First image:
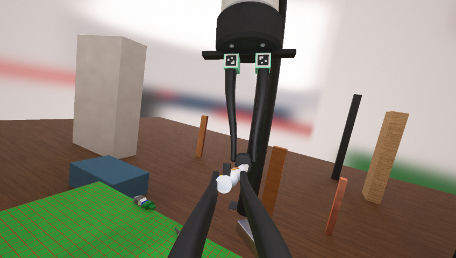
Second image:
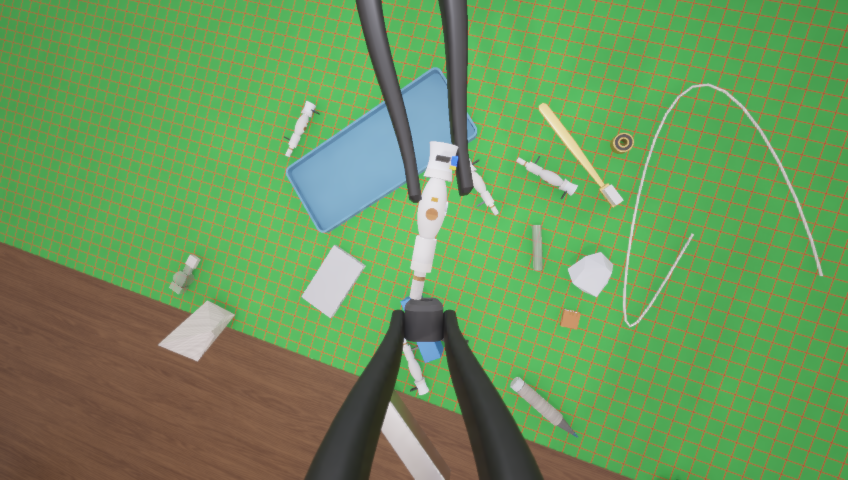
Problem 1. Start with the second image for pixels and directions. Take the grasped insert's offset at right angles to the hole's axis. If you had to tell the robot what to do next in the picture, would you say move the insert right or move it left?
I'd say move it right.
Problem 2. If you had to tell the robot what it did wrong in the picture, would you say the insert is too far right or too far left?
I'd say it's too far left.
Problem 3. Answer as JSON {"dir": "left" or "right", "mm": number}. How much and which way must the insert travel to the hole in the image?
{"dir": "right", "mm": 5.3}
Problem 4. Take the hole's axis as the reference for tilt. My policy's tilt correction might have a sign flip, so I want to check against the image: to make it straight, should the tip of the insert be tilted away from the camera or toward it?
The tip should be tilted toward the camera.
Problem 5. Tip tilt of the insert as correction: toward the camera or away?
As correction, the tip should be tilted 5° toward the camera.
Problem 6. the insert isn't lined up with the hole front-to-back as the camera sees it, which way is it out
forward, toward the camera
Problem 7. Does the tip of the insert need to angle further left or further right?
Further right
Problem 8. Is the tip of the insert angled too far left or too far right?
Too far left
